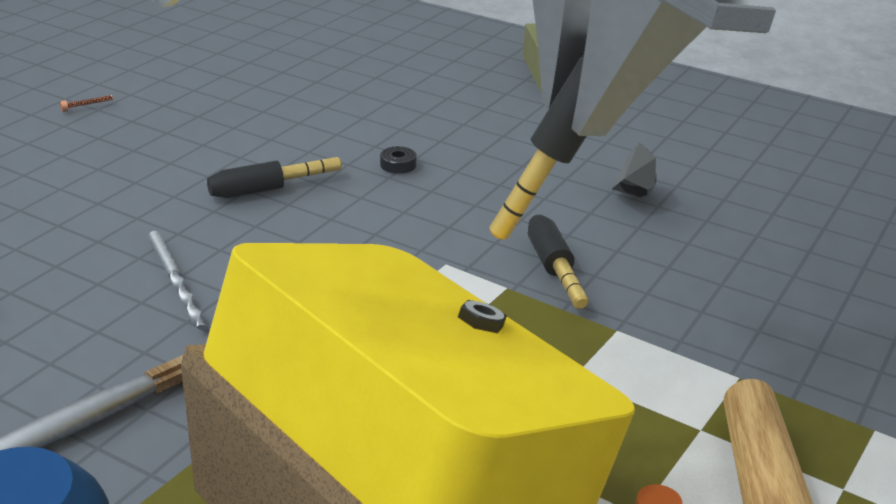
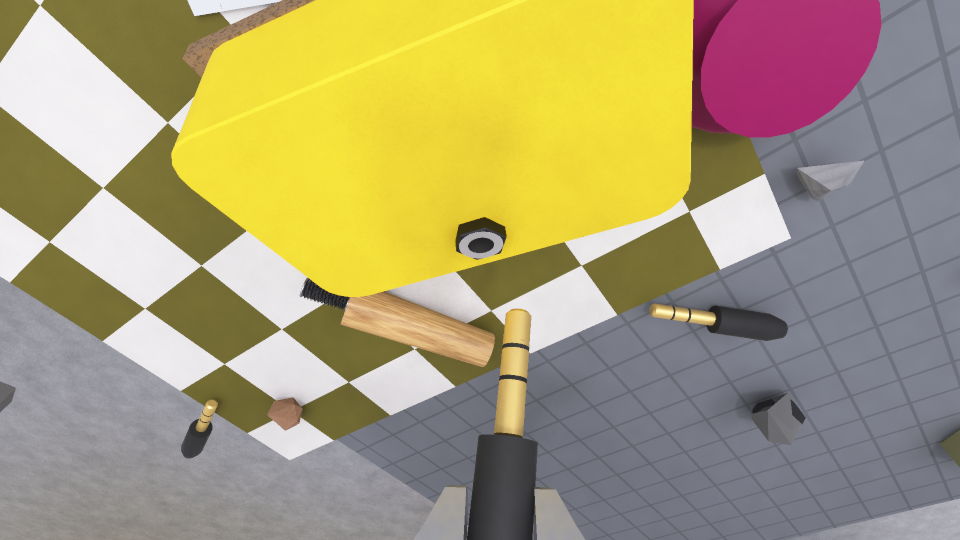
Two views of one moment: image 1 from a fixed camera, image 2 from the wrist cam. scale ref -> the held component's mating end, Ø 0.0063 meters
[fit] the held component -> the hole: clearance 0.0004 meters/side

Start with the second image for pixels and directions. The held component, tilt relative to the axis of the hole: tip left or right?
right
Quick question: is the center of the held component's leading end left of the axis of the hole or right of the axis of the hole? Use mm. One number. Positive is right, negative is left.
7.5
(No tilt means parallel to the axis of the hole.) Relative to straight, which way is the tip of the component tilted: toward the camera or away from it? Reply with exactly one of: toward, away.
toward
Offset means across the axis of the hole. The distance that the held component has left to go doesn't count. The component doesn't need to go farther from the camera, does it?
No, it doesn't.
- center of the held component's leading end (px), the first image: (497, 235)
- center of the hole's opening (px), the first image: (484, 310)
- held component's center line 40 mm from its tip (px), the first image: (569, 120)
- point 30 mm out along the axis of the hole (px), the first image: (518, 215)
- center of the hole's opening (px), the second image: (481, 245)
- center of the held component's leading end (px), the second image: (518, 311)
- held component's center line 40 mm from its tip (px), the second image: (503, 490)
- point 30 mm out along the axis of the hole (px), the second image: (491, 348)
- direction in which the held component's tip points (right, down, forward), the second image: [0.12, -0.89, 0.44]
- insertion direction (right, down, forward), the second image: [-0.08, -0.83, 0.56]
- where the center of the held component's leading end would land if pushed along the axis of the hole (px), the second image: (509, 244)
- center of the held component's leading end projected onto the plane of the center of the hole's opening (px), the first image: (474, 299)
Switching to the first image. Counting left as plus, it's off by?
3.7 mm
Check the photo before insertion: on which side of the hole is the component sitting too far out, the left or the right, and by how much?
The left, 3.7 mm
